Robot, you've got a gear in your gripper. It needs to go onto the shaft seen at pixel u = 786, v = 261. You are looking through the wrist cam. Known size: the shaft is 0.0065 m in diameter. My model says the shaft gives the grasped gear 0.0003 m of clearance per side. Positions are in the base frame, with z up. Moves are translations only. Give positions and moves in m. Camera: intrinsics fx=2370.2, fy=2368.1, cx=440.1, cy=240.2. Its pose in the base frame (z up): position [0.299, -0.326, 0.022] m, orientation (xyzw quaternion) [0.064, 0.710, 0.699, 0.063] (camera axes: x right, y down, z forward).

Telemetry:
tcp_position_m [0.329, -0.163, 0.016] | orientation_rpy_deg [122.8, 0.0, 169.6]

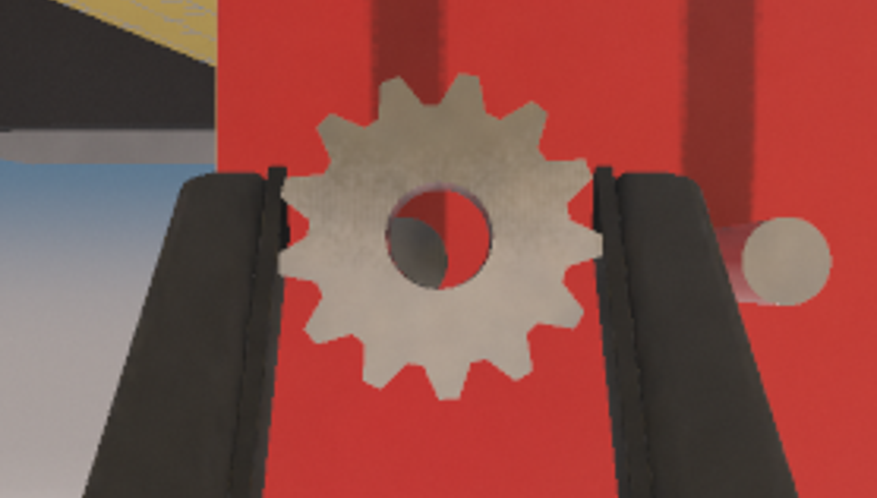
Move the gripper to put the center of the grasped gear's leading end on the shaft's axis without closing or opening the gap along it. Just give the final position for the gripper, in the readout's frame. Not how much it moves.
[0.304, -0.158, 0.018]
